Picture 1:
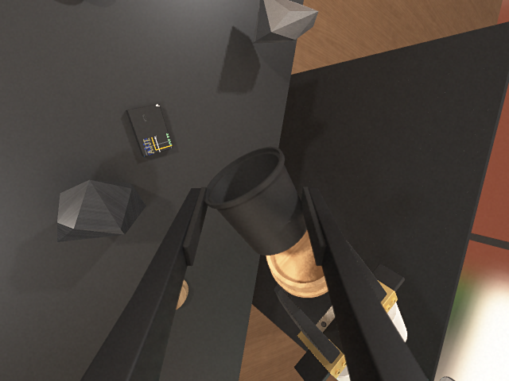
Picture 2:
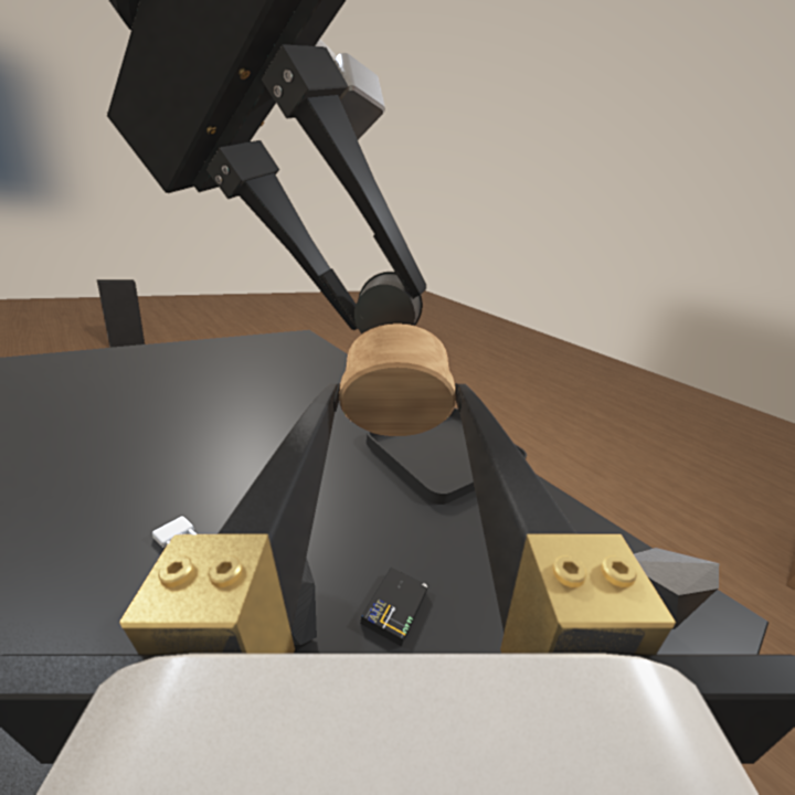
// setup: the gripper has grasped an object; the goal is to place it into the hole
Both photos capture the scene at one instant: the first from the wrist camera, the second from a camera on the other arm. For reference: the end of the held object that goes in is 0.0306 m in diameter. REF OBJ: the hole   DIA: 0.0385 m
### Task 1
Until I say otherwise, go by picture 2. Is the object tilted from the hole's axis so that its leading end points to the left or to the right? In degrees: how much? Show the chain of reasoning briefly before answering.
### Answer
Leading end at (384, 315)
30 mm back along its center line: (389, 306)
If it were straight, that would be at (385, 280)
The difference has a component of 4.2 px to the right
At about 1.79 px/mm, that's 4.2 / 1.79 = 2.3 mm
Its back end leans asin(2.3 / 30) = 4° that way, so its leading end points to the left
Final answer: 4 degrees left
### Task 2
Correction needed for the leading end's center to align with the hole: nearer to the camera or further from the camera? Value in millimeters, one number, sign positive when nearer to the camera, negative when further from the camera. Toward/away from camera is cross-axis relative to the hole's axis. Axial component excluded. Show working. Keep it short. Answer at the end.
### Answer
Picture 2: leading end at (384, 315), hole at (397, 362)
Picture 1: leading end at (278, 229), hole at (301, 249)
Let g be the gap along the axis, d the offset away from picture 2's camera, and s the offset to the right in picture 2
s ≈ -6.3 mm
In picture 2 it looks 23.1 mm out along the axis: 0.71 g - 0.7 d - 0.02 s = 23.1
In picture 1 it looks 11.7 mm out along the axis: 0.33 g + 0.79 d + 0.51 s = 11.7
Solving: g = 36.1 mm, d = 3.8 mm
Final answer: +3.8
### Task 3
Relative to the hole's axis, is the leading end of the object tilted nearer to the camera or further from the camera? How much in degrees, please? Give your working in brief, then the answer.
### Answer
Leading end at (384, 315)
30 mm back along its center line: (389, 306)
If it were straight, that would be at (385, 280)
The difference has a component of 21.4 px further from the camera
At about 1.5 px/mm, that's 21.4 / 1.5 = 14.3 mm
Its back end leans asin(14.3 / 30) = 28° that way, so its leading end points nearer to the camera
Final answer: 28 degrees nearer
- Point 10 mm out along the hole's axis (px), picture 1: (299, 243)
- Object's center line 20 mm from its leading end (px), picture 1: (258, 198)
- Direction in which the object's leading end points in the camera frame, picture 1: [0.49, 0.74, 0.46]
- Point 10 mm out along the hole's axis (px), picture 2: (397, 346)
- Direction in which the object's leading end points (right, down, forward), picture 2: [-0.07, 0.37, -0.92]
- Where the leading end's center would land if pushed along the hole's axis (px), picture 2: (382, 368)
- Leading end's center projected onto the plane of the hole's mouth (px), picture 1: (289, 253)
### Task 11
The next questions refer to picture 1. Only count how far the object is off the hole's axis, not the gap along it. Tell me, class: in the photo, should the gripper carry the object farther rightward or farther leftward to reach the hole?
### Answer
It should carry it farther rightward.
